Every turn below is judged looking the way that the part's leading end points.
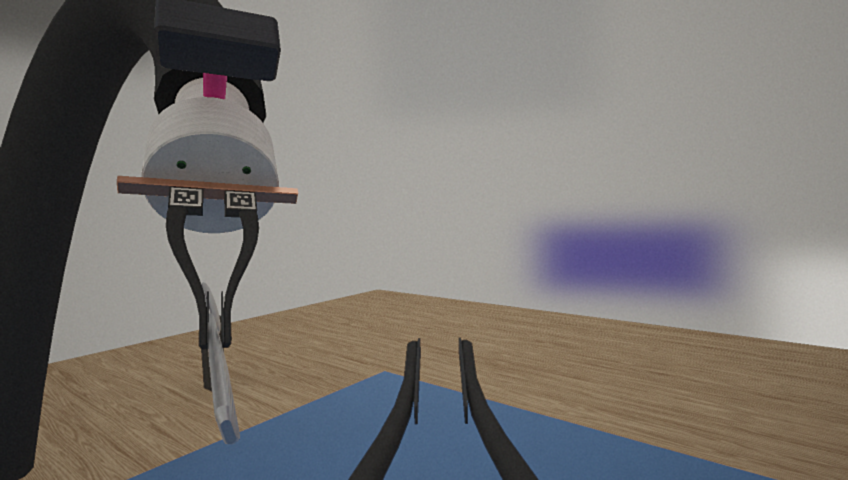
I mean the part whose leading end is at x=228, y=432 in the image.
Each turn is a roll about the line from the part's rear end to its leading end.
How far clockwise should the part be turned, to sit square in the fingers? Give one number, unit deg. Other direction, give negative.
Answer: -18
